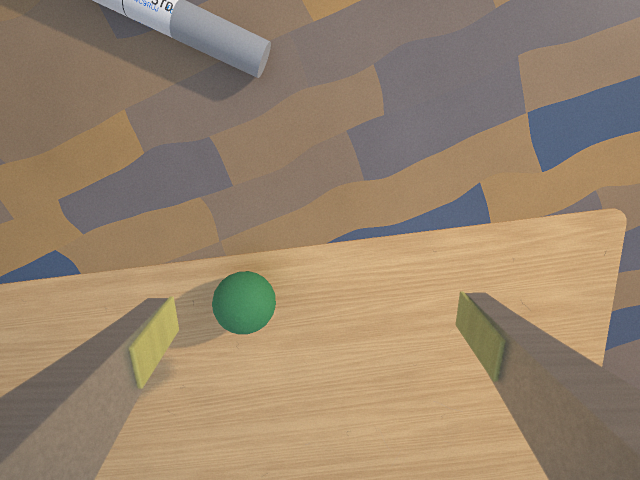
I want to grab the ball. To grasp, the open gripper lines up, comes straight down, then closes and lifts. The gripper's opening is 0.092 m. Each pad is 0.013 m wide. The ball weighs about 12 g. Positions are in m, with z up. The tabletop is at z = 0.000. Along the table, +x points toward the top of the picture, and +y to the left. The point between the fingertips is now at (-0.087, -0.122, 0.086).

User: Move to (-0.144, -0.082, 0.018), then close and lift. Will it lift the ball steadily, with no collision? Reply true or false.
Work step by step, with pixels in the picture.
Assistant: Open fingertips: (163, 338) and (328, 335)
Their height above the table: 0.018 m
Way in: clear.
The fingers overlap it by 0.007 m from their tips.
They meet a corner or a slope.
That's too steep for friction to hold.
Answer: false

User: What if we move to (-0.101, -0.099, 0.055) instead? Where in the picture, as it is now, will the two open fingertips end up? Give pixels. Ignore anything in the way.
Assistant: (153, 303) and (372, 299)

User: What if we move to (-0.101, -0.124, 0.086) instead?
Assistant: (188, 347) and (458, 343)

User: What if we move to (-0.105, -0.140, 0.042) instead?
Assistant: (257, 295) and (456, 291)
